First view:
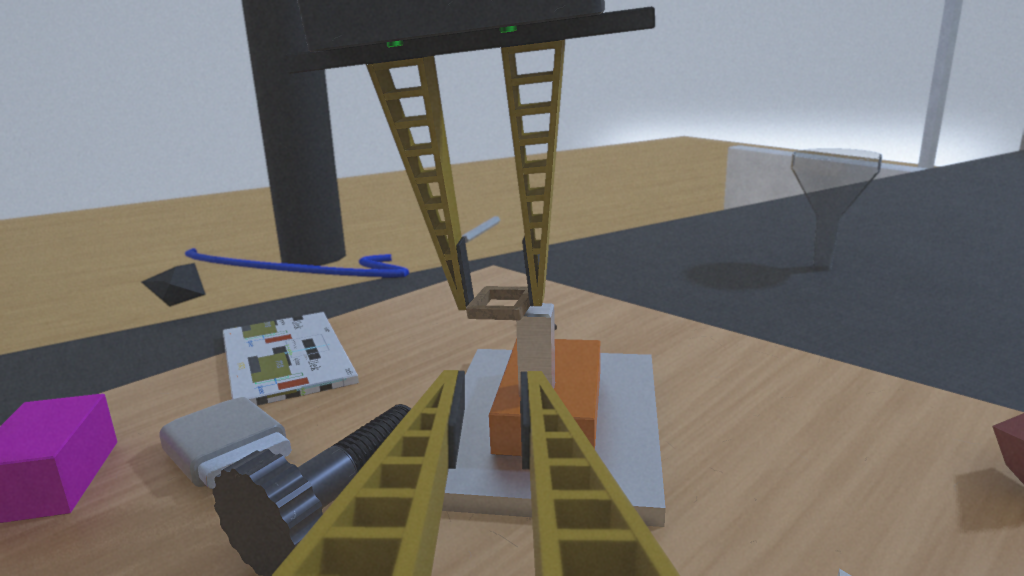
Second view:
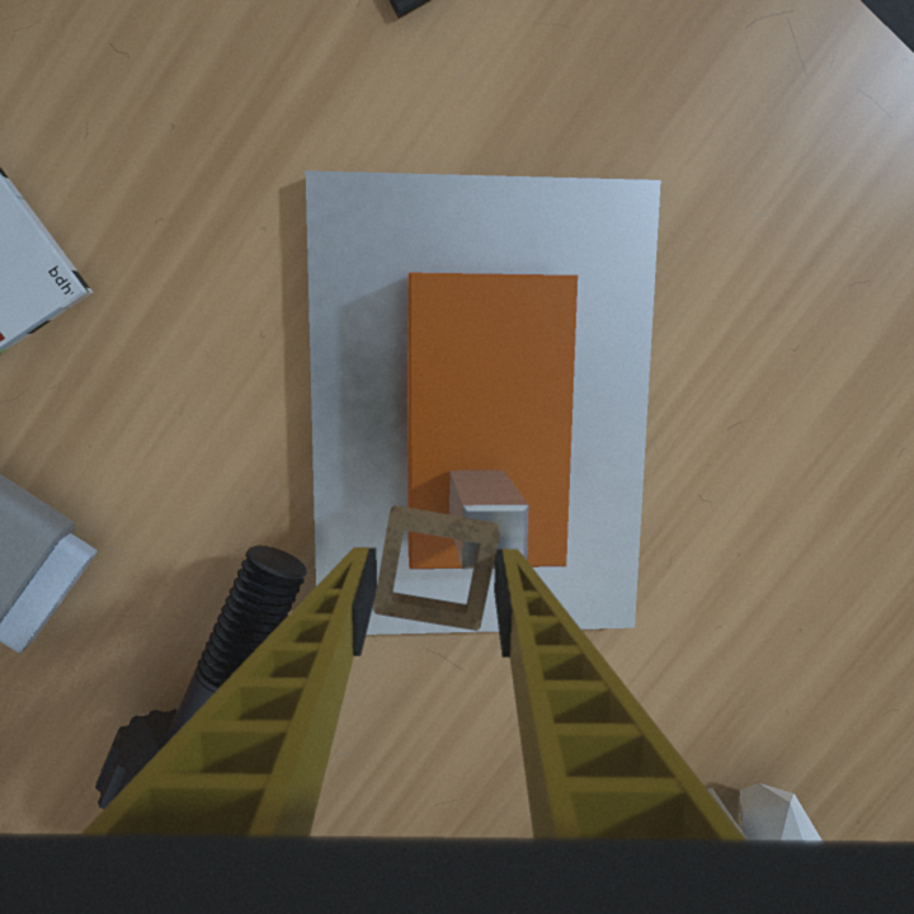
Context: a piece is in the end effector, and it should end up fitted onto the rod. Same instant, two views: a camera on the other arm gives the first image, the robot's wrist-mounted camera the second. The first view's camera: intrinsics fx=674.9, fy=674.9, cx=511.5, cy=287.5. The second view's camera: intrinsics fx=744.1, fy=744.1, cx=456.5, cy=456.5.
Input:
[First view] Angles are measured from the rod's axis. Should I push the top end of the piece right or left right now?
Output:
Right
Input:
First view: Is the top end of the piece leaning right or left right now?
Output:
Left
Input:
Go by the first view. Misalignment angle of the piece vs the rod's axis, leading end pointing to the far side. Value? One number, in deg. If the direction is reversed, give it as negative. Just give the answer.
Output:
3
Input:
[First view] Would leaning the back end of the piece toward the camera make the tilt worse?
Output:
Yes
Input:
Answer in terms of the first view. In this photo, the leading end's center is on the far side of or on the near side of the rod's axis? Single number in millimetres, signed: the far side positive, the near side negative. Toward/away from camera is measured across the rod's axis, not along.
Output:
-3
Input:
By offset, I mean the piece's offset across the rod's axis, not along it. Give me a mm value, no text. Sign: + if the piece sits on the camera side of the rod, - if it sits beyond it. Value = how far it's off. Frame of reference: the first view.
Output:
3
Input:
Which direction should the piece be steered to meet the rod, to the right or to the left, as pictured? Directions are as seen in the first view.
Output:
It should be steered to the right.
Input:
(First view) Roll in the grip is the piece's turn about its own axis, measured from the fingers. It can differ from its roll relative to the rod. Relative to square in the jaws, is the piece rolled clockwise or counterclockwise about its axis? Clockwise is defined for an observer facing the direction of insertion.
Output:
clockwise
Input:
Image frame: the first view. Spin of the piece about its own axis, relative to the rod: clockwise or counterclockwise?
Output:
clockwise
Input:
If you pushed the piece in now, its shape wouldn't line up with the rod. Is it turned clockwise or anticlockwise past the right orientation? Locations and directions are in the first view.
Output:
It's turned clockwise past it.
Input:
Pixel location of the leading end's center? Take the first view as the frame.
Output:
(502, 307)
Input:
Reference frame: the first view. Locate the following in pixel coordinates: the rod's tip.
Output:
(535, 308)
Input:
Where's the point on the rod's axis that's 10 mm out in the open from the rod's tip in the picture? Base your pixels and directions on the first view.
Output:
(534, 282)
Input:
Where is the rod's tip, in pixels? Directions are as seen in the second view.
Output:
(495, 538)
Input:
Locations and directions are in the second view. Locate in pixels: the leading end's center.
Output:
(436, 563)
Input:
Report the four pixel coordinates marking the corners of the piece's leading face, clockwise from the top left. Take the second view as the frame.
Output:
(391, 504), (499, 522), (479, 621), (374, 603)
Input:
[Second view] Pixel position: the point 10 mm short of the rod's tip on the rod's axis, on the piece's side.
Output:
(503, 554)
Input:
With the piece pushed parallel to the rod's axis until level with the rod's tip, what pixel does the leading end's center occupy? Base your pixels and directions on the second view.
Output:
(435, 561)
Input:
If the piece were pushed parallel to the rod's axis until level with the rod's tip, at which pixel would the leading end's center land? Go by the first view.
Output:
(502, 311)
